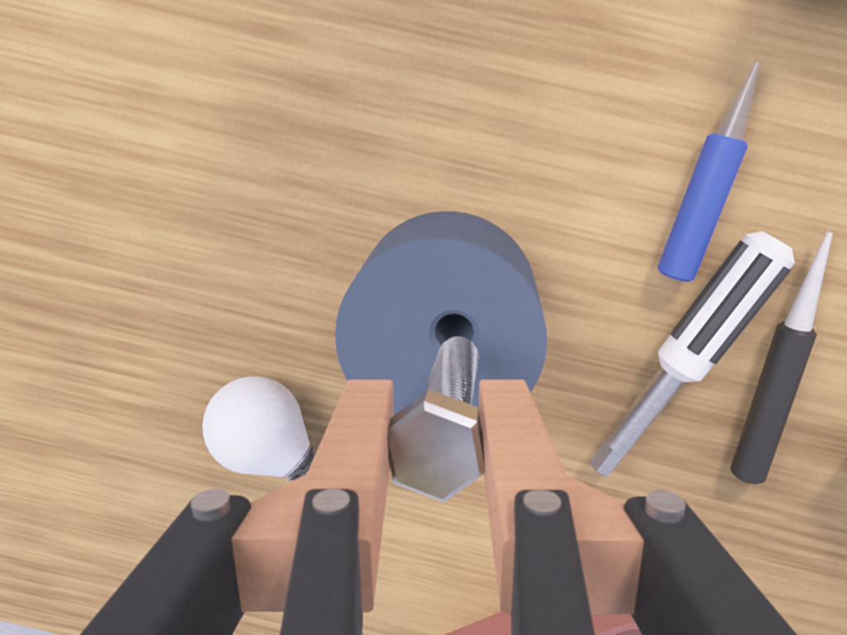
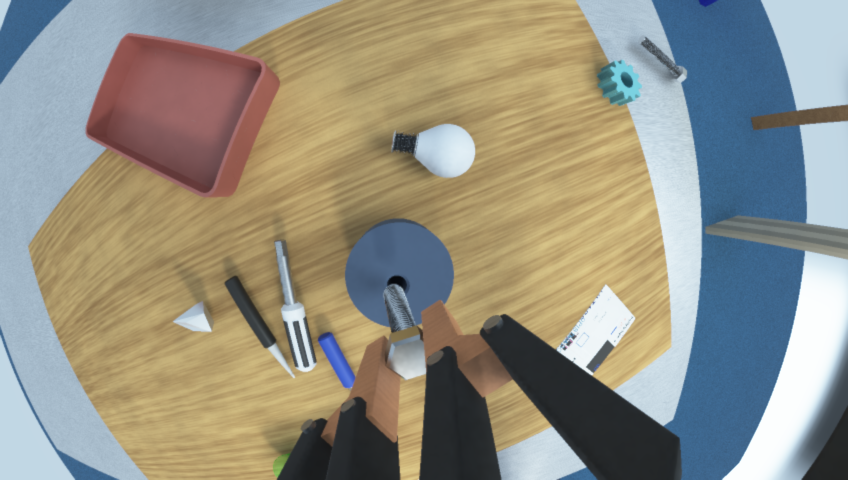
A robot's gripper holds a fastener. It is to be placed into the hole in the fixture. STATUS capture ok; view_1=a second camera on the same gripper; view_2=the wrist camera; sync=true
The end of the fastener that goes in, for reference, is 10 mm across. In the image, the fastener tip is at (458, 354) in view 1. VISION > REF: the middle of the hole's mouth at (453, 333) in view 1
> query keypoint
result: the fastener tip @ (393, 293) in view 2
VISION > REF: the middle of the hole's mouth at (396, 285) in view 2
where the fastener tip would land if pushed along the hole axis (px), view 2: (393, 286)
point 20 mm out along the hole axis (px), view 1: (450, 365)
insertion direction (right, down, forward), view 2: [-0.06, -0.12, 0.99]
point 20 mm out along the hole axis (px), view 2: (397, 297)
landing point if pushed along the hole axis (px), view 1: (460, 336)

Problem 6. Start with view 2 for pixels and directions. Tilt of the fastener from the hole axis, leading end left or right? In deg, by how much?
left, 6°

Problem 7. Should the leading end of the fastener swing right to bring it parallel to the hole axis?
yes
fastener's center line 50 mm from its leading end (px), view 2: (409, 347)
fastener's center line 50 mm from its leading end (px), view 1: (438, 435)

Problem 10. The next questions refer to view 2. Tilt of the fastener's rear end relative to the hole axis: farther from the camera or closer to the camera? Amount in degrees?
farther, 5°
